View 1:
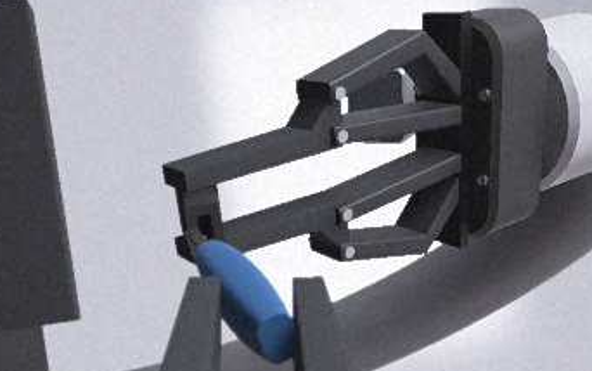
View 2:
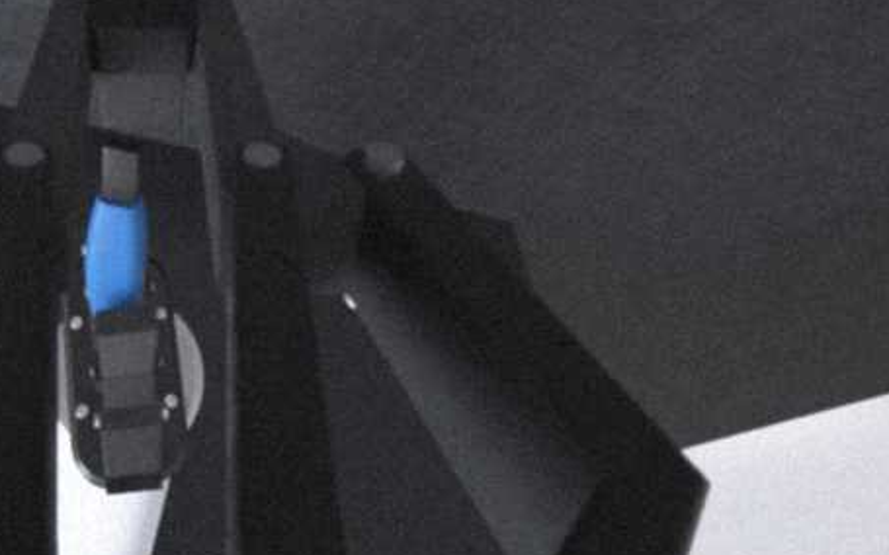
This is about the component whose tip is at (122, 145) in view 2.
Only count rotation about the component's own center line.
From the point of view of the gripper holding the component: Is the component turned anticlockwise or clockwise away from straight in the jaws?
anticlockwise
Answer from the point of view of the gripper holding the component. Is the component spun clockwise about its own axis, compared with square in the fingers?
no
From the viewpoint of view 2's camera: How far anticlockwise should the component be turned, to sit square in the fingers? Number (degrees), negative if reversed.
+19
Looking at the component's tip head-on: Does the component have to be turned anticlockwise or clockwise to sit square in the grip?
anticlockwise
